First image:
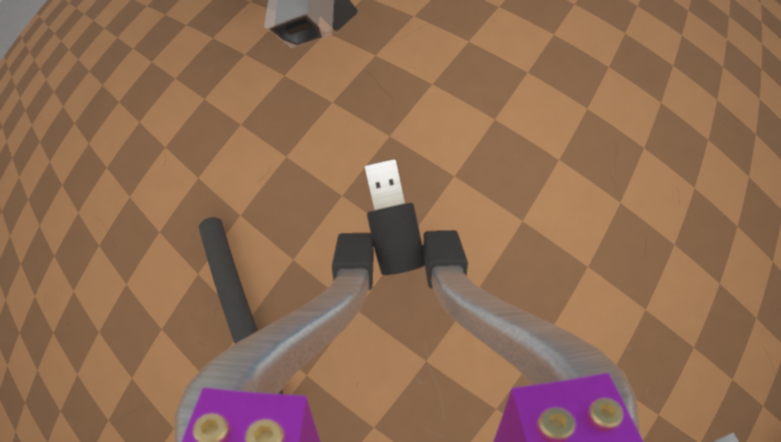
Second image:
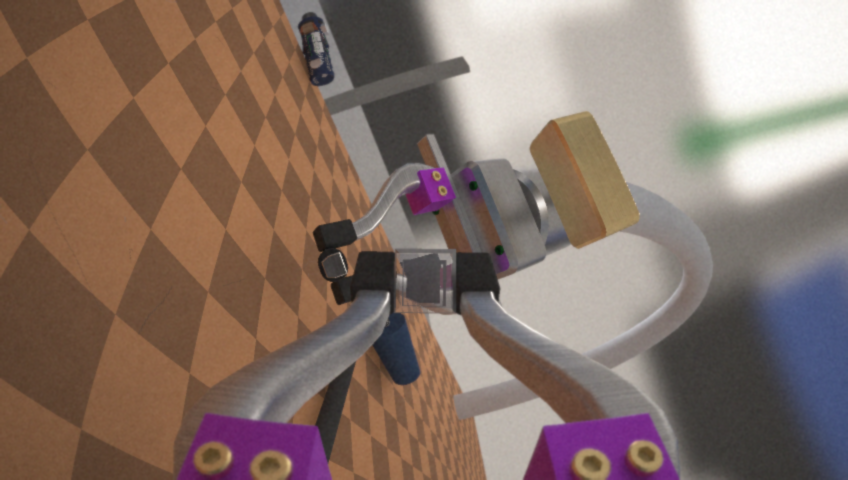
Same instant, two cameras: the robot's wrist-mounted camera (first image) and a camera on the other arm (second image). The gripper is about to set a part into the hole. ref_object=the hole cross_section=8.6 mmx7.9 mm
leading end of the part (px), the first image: [380, 163]
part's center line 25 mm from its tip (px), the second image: [332, 264]
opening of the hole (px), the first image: [298, 31]

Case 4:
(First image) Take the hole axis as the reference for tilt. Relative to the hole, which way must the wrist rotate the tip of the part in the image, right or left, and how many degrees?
Right, 12.1 degrees

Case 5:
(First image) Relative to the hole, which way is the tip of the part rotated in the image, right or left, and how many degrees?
Left, 12.1 degrees

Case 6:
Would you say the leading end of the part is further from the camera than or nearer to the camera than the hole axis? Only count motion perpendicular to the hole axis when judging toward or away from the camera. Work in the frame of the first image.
further

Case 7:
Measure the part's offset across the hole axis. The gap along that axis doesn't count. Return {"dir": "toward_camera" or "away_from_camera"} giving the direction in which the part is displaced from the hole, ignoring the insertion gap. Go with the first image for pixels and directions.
{"dir": "away_from_camera"}
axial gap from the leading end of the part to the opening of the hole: 25.8 mm
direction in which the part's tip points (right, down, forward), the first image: [-0.22, -0.97, -0.05]
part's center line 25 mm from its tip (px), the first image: [400, 254]
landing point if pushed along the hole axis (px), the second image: [316, 258]
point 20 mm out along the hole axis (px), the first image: [292, 108]
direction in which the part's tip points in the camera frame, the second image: [0.24, -0.02, -0.97]
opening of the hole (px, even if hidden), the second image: [423, 285]

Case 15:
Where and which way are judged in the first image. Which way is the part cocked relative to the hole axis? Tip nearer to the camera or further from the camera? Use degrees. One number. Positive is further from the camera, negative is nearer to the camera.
-8.2

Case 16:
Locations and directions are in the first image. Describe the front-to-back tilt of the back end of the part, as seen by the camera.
Leaning away from the camera
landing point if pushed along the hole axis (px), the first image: [378, 78]

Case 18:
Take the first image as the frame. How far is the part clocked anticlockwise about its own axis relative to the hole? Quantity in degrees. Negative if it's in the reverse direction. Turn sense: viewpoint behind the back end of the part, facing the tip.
-21.1
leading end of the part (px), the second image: [333, 266]
